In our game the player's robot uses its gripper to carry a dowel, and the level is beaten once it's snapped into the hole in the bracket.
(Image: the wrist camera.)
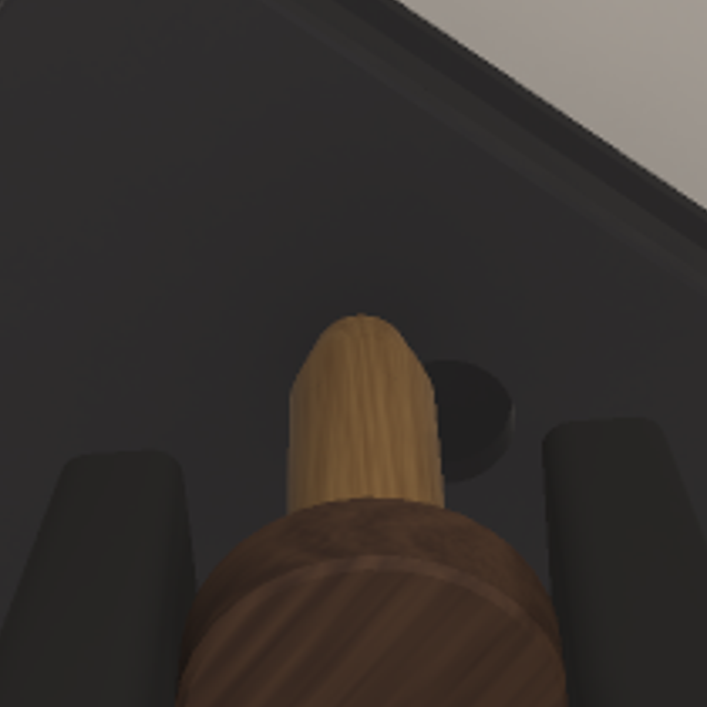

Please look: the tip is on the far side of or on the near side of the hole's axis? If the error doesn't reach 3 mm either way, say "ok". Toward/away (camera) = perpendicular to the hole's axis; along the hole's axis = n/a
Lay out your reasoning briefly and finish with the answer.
Tip at (360, 356), hole at (444, 422)
Gap along the axis ≈ 0.1 mm
Pushed straight in, it lands at (360, 355)
Its miss has a component of 72.5 px to the near side
Scale that way ≈ 12.18 px/mm
Offset = 72.5 / 12.18 = 6.0 mm
Answer: Near side
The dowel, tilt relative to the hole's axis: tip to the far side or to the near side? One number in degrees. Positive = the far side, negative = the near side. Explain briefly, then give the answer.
If it were straight, the dowel would be seen about 32° from end-on
It's seen about 32° from end-on
Its tail end leans 32 - 32 = 0°
Answer: 0
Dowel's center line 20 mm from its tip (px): (366, 531)
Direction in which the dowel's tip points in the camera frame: [-0.03, -0.30, 0.95]
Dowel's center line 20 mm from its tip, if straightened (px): (366, 531)
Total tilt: 0°
